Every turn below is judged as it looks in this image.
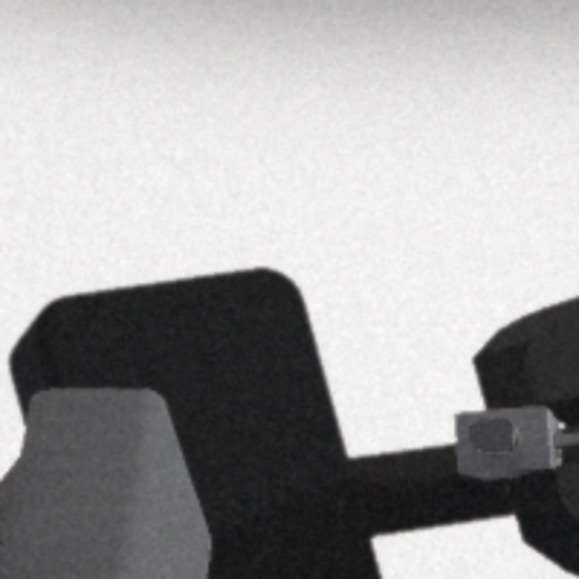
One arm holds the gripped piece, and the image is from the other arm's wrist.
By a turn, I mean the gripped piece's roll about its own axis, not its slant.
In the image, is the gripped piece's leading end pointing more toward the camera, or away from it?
Toward

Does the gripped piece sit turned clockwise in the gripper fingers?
Yes
